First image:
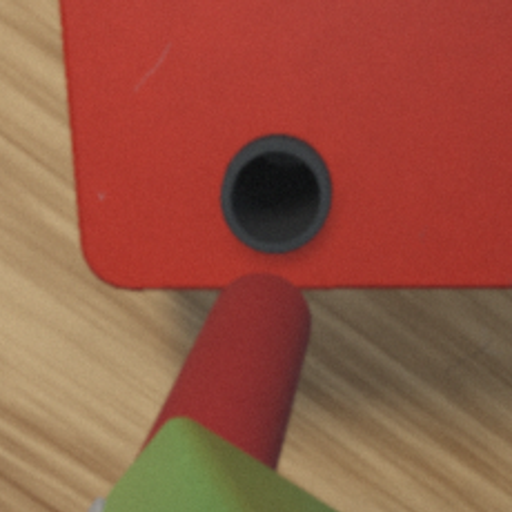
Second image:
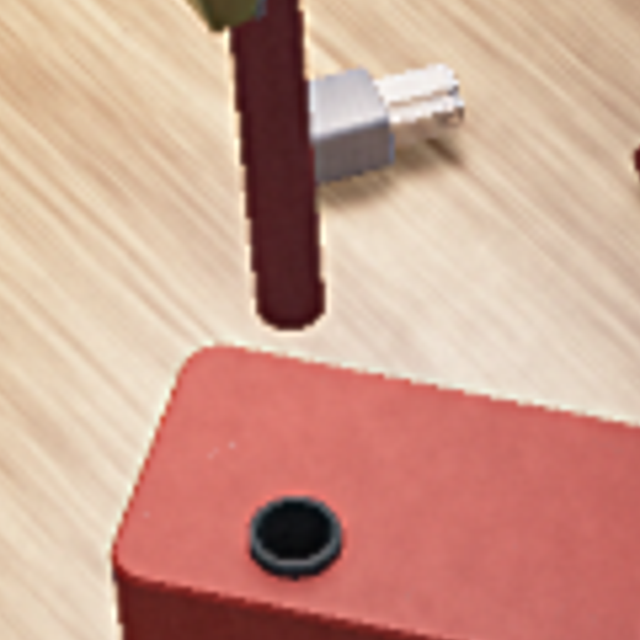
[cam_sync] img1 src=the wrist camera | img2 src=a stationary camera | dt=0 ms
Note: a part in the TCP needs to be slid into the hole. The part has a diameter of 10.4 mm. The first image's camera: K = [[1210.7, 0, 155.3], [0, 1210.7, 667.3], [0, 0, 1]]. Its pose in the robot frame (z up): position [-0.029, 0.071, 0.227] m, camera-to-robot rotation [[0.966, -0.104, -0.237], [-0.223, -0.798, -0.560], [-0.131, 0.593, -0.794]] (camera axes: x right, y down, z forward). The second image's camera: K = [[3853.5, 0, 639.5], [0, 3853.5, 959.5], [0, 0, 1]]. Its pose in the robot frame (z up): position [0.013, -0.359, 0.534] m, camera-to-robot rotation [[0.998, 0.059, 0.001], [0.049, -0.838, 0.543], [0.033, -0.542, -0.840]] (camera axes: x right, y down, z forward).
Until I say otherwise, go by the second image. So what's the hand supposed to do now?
Swing the part's tail end 5° toward the viewer, pivoting on its leading end. Shift the part 0.2 cm to the left and 0.1 cm toward the viewer. Then guide it straight in.
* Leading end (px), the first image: (260, 324)
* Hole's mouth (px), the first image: (275, 198)
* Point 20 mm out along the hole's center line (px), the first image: (266, 245)
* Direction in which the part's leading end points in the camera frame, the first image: [0.18, -0.53, 0.83]
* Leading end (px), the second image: (290, 307)
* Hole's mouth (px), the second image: (294, 530)
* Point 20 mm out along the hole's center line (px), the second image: (289, 448)
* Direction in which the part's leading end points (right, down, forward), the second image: [-0.01, 0.61, 0.79]
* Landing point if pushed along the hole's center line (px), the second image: (304, 524)
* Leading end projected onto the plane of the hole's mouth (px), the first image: (284, 186)
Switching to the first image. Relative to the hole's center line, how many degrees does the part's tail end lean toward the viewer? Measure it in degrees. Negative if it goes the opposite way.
4
